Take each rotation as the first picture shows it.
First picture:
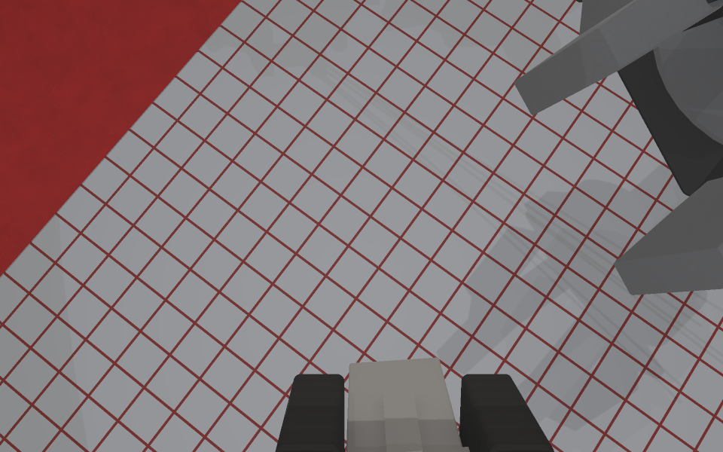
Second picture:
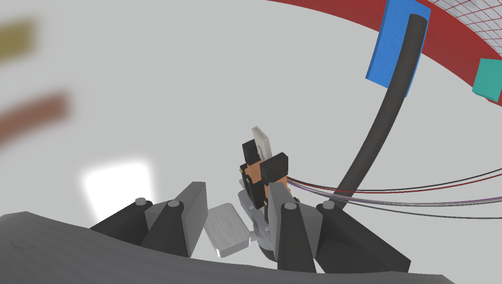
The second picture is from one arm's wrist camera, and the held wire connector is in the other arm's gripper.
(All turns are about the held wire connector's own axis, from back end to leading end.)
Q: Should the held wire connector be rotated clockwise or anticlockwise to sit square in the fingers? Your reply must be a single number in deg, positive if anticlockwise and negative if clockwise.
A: -4
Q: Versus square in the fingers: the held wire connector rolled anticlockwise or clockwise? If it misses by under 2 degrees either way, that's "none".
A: Anticlockwise
